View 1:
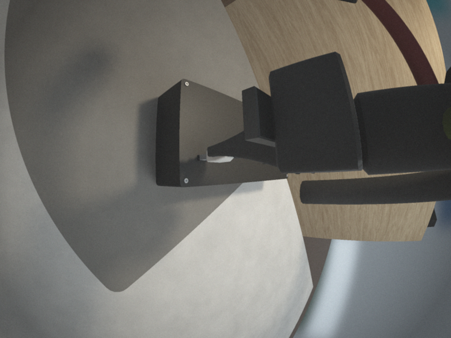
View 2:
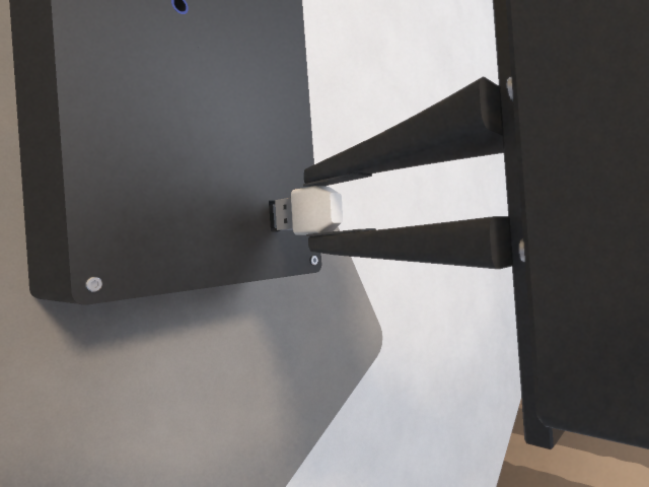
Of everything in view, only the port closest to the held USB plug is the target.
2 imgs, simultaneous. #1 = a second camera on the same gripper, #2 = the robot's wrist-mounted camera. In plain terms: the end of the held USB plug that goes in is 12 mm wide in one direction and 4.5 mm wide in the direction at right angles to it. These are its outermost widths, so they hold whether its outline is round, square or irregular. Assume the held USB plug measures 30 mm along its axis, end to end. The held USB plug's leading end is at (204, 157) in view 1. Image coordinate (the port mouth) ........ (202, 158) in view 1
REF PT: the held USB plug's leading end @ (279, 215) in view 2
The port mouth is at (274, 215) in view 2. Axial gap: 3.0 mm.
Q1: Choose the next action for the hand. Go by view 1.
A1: It's lined up and straight, so guide it straight in.
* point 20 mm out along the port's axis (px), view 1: (218, 155)
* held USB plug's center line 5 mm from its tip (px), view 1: (208, 157)
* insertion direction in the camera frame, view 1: [-0.73, 0.06, 0.68]
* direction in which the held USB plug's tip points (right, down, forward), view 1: [-0.72, 0.06, 0.69]
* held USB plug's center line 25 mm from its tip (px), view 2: (326, 209)
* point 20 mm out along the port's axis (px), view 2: (309, 210)
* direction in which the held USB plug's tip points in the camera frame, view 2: [-0.73, 0.04, 0.68]
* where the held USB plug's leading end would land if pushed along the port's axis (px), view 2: (274, 216)
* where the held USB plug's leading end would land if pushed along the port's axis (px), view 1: (202, 158)
